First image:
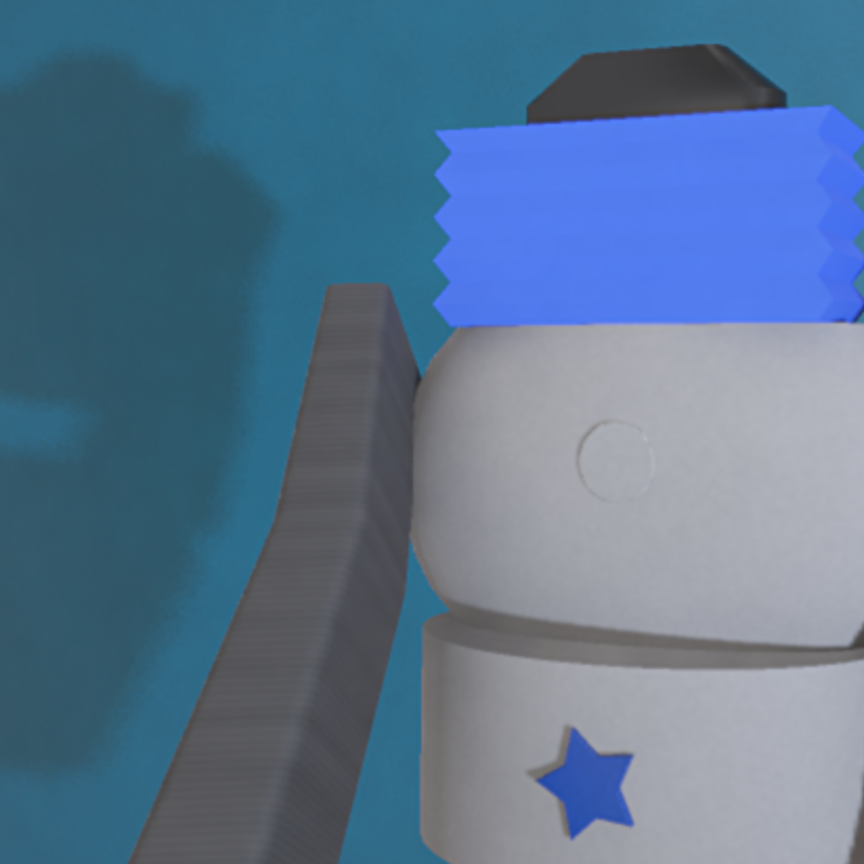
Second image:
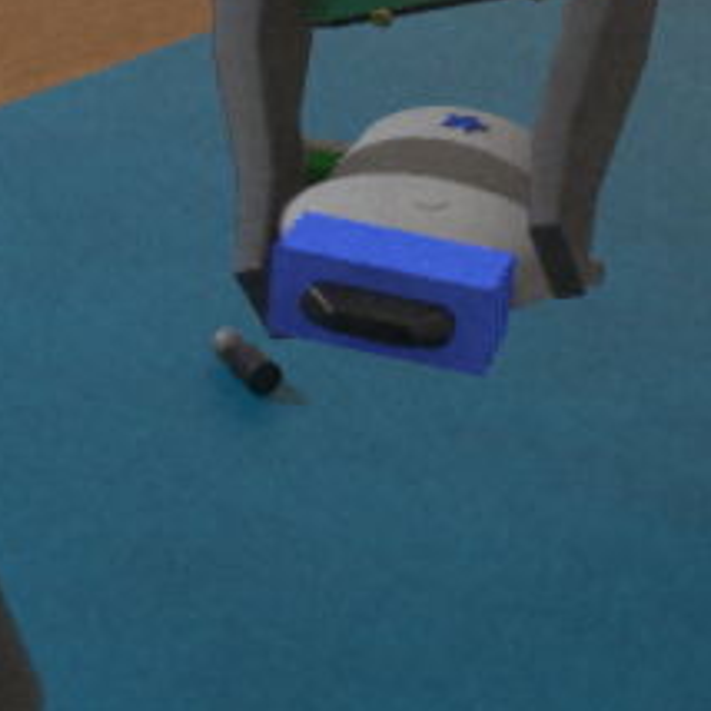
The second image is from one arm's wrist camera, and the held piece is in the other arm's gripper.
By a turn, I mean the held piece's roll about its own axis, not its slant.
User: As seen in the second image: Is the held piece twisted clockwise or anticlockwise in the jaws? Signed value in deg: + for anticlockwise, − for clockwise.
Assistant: -20
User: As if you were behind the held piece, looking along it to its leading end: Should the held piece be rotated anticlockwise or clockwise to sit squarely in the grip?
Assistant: Clockwise
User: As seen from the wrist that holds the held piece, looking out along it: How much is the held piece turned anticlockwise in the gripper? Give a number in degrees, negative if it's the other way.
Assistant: 20
